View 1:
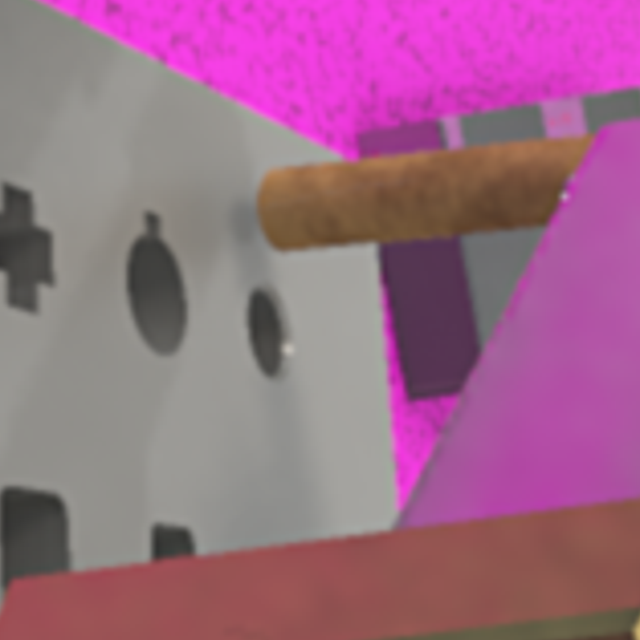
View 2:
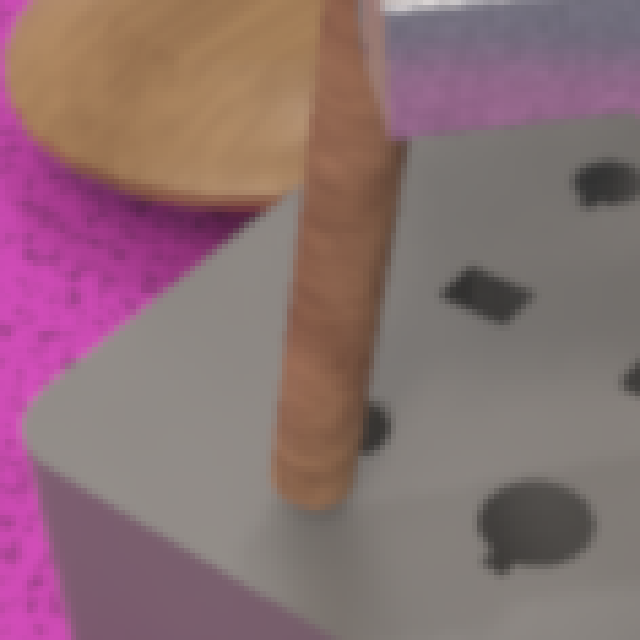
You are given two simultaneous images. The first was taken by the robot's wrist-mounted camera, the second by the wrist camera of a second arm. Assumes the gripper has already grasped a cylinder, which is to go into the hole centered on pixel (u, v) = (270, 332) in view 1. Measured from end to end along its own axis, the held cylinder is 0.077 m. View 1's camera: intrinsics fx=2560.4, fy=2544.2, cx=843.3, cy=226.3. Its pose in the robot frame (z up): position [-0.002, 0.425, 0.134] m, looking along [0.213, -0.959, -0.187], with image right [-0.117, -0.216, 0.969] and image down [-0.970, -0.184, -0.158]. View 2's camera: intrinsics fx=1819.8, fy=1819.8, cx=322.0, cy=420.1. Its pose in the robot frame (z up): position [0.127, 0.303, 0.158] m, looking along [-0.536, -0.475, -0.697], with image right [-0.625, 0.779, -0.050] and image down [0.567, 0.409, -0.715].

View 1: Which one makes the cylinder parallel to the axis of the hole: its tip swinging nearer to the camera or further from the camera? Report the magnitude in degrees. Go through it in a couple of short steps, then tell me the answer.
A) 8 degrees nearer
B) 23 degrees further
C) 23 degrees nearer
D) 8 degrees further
If it were straight, the cylinder would be seen about 67° from end-on
It's seen about 59° from end-on
Its back end leans 67 - 59 = 8° nearer to the camera, so its tip points further from the camera
=> A

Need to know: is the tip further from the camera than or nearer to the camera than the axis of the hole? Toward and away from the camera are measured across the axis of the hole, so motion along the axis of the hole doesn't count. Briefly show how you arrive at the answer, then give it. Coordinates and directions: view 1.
View 1: tip at (280, 210), hole at (270, 332)
View 2: tip at (312, 477), hole at (346, 423)
Let g be the gap along the axis, d the offset away from view 1's camera, and s the offset downward in view 1
s ≈ -9.9 mm
In view 1 it looks 2.4 mm out along the axis: 0.92 g + 0.4 d + 0.01 s = 2.4
In view 2 it looks -3.1 mm across the axis (right is positive): -0.89 d + 0.45 s = -3.1
Solving: g = 3.4 mm, d = -1.5 mm
=> Nearer

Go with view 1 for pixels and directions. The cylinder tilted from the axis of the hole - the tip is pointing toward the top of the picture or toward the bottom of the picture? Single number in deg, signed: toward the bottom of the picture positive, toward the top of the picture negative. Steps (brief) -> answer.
Tip at (280, 210)
20 mm back along its center line: (499, 187)
If it were straight, that would be at (509, 170)
The difference has a component of 15.3 px toward the bottom of the picture
At about 12.39 px/mm, that's 15.3 / 12.39 = 1.2 mm
Its back end leans asin(1.2 / 20) = 3° that way, so its tip points toward the top of the picture
=> -3
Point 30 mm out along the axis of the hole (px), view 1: (613, 276)
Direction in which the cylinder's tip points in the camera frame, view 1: [-0.94, 0.09, 0.32]
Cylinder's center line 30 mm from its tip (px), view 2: (352, 185)
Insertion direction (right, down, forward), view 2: [0.05, 0.72, 0.70]
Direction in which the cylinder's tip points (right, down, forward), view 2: [-0.10, 0.71, 0.70]
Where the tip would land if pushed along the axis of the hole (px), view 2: (314, 505)
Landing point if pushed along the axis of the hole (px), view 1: (242, 216)

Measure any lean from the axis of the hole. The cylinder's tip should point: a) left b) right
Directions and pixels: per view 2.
b

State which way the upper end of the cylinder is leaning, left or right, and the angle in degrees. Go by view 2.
Right, 9 degrees
